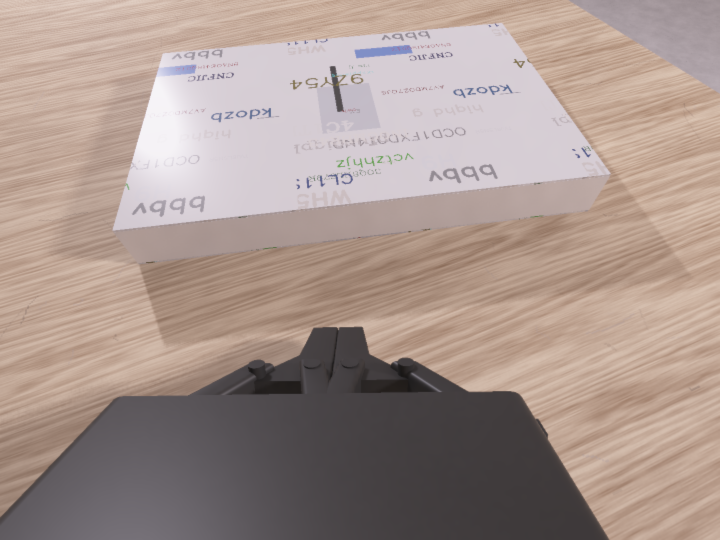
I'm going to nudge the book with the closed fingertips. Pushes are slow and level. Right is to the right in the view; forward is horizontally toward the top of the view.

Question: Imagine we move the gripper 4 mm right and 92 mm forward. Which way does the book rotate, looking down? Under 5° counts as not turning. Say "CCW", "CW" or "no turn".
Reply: no turn

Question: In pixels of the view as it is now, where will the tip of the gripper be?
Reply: (353, 161)

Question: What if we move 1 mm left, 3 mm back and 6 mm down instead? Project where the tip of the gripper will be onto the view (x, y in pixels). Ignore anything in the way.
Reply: (336, 355)

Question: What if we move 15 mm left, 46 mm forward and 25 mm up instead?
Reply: (297, 192)
